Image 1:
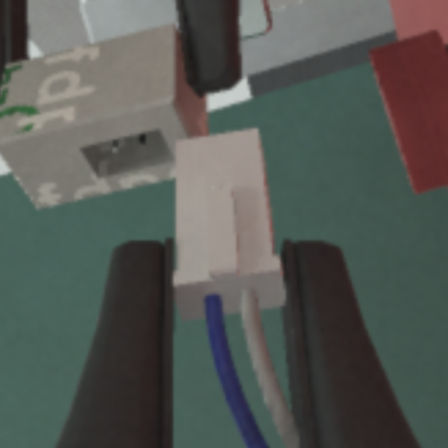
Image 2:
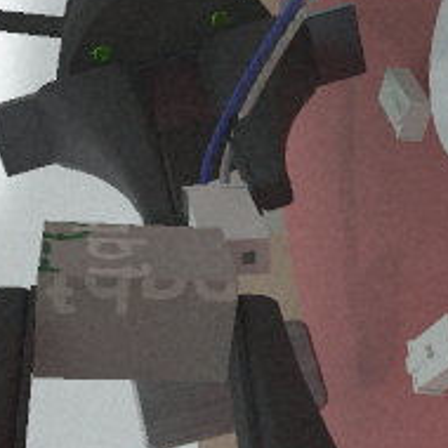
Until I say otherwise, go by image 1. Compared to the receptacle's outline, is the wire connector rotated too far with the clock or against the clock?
with
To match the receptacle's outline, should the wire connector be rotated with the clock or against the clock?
against
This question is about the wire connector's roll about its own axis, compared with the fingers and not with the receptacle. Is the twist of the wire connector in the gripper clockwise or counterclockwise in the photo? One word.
counterclockwise
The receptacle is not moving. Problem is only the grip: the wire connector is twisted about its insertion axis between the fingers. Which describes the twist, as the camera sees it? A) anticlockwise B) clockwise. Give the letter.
A
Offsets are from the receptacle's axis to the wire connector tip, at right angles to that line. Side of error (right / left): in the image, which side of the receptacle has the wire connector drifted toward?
Right
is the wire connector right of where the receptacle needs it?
yes
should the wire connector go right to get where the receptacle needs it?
no
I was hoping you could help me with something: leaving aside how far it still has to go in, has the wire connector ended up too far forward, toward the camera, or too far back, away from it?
forward
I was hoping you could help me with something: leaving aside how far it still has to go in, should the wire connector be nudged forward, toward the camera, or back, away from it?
back
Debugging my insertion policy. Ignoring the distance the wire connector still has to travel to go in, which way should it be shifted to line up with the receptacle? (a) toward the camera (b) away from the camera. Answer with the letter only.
b
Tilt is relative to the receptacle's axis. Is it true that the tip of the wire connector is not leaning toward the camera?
Yes
